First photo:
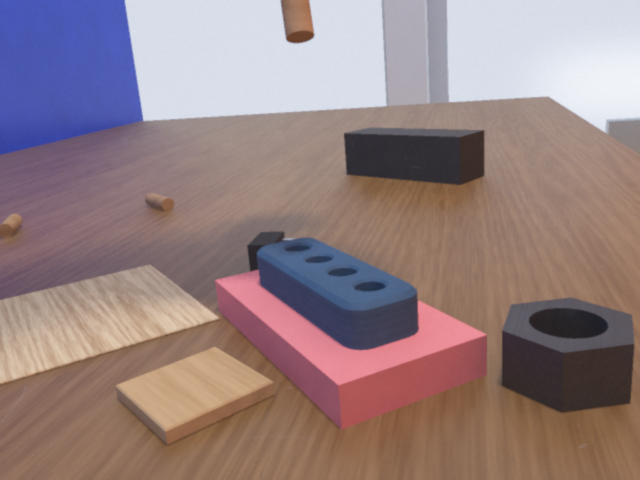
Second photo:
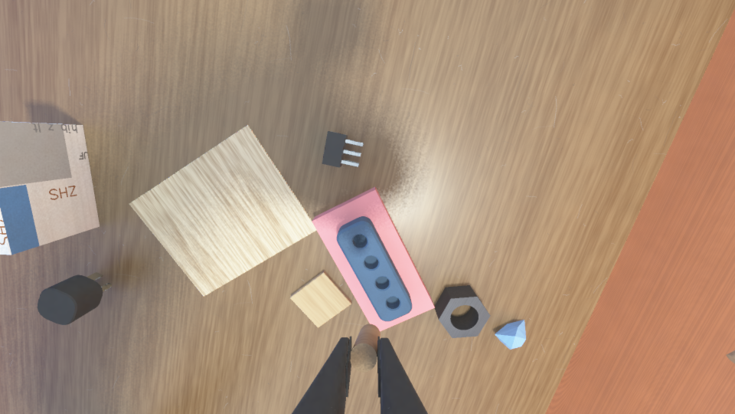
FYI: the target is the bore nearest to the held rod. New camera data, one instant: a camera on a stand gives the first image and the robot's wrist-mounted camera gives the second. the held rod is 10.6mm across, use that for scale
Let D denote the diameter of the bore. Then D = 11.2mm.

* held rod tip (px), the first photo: (300, 37)
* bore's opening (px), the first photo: (318, 257)
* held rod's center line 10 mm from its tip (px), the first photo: (296, 11)
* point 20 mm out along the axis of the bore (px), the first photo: (314, 210)
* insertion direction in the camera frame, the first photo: [0.08, 0.96, 0.28]
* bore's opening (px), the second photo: (371, 263)
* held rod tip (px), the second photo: (369, 334)
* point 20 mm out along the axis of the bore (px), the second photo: (371, 274)
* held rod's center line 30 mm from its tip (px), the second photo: (364, 354)
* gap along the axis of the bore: 86 mm
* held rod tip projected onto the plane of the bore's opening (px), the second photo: (371, 264)
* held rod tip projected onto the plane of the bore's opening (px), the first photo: (318, 258)
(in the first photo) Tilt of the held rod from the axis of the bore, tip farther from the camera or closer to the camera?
closer
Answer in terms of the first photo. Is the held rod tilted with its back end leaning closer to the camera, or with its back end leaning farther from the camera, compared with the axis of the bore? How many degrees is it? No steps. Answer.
farther, 22 degrees
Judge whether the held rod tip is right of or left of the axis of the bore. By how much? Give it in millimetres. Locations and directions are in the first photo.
0 mm
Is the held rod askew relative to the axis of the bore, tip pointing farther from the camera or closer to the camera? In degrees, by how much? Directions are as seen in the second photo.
farther, 22 degrees
